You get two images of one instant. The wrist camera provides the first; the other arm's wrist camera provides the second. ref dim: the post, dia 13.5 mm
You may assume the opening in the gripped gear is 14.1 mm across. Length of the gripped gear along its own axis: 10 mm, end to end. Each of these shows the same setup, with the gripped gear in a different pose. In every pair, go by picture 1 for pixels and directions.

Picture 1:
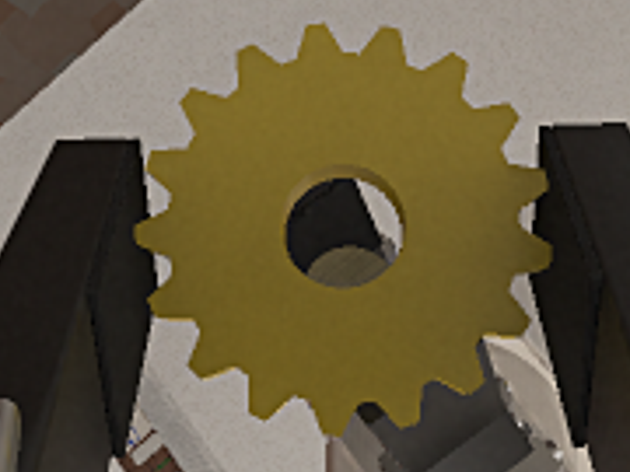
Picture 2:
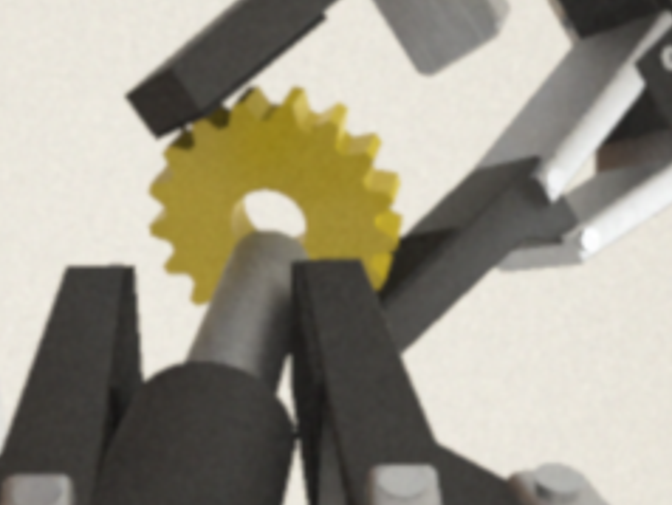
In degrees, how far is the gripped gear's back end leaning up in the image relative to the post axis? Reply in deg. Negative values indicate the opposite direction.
-3.3

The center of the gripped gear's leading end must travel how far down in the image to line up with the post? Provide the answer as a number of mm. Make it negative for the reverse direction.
4.7

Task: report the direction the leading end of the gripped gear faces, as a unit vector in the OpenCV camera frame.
[0.04, 0.10, 0.99]

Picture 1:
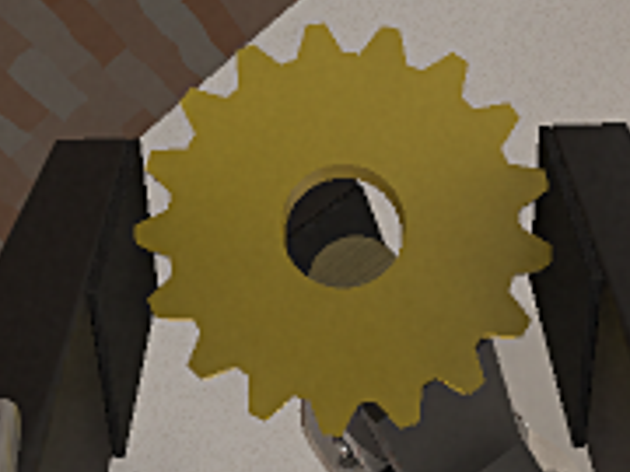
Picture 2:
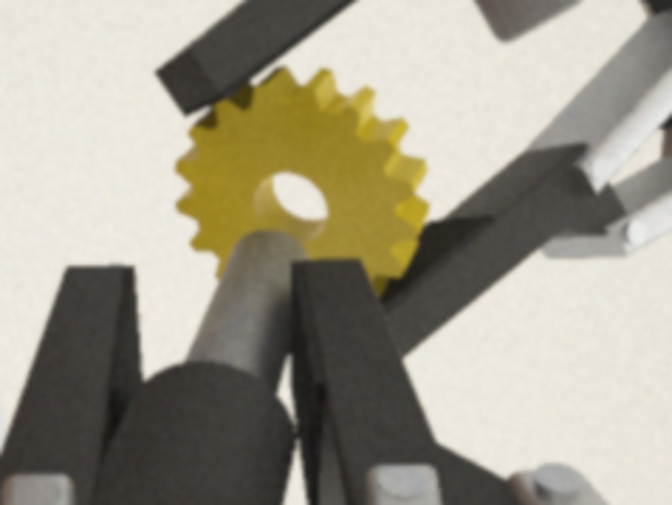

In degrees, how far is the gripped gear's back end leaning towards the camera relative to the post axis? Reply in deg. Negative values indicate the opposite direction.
11.5

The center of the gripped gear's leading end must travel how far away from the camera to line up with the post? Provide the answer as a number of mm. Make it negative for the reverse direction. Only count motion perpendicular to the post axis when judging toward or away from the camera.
0.1

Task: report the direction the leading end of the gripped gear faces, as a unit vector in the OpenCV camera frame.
[0.04, 0.10, 0.99]
